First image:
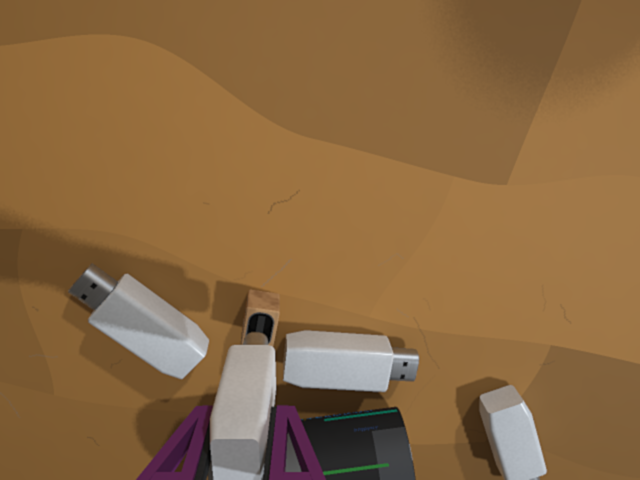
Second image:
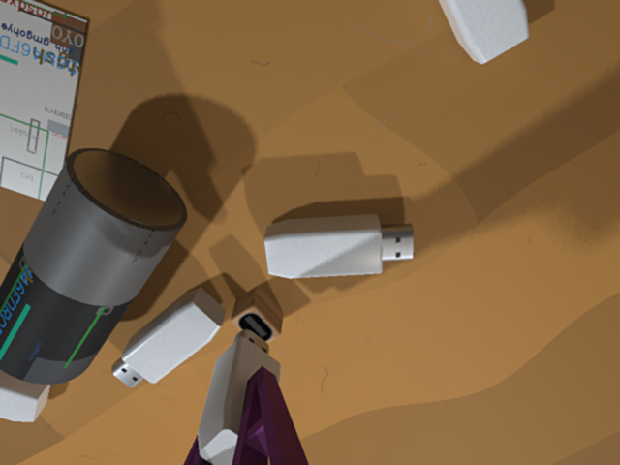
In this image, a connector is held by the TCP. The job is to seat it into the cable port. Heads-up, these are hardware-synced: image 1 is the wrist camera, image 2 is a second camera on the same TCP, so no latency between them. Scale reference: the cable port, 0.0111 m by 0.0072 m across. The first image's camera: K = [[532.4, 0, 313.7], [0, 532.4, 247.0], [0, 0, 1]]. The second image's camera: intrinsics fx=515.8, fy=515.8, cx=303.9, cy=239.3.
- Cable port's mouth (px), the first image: x=259, y=330
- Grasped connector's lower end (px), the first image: x=256, y=348
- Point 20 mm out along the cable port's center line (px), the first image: x=257, y=369
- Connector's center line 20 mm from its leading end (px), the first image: x=248, y=393
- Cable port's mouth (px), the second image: x=255, y=328
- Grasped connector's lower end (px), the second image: x=251, y=343
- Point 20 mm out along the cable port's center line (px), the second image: x=246, y=371
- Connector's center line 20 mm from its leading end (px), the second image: x=244, y=388
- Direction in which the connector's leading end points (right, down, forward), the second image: [0.00, -0.38, 0.92]
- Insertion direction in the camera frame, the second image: [0.04, -0.43, 0.90]
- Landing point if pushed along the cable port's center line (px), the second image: x=255, y=325
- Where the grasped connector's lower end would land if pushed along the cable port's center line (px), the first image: x=257, y=331
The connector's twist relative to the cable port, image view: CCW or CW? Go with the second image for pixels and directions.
CCW
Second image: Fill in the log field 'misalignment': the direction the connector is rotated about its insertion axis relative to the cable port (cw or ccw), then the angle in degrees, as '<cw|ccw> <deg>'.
ccw 11
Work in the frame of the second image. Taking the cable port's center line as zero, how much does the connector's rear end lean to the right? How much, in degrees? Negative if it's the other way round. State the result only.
1
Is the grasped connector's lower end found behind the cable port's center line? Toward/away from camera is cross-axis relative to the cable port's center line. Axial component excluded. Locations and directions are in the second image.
No
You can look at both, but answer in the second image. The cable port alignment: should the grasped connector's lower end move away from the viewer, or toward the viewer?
Away
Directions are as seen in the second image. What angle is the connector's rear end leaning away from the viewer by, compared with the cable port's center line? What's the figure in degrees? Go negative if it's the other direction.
-4
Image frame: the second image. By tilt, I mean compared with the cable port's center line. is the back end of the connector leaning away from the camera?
no
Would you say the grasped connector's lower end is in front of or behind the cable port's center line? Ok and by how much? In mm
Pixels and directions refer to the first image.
0.6 mm behind
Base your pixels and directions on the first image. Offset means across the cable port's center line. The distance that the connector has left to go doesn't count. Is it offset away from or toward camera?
Away
